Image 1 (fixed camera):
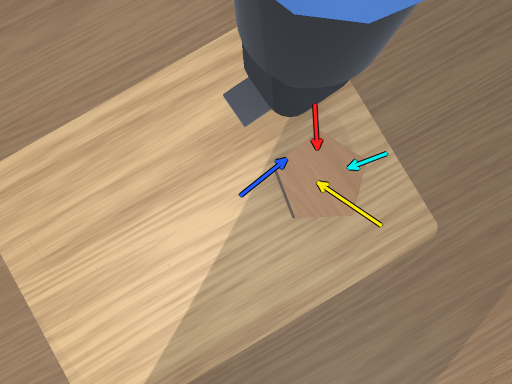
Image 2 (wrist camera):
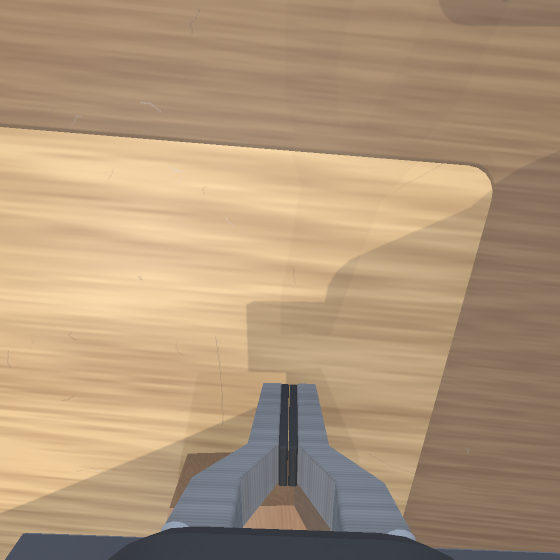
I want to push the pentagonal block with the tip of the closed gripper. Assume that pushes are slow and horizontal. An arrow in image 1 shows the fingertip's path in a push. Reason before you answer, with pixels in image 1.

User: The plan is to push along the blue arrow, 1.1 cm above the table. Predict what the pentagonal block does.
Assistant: Center of mass: (319, 179)
Path: (241, 195) to (285, 159)
Looking along the push, its line passes 2.7 cm left of the center of mass.
Pushing on the left turns it clockwise.
Answer: It slides, and turns clockwise by about 25° (seen from above).
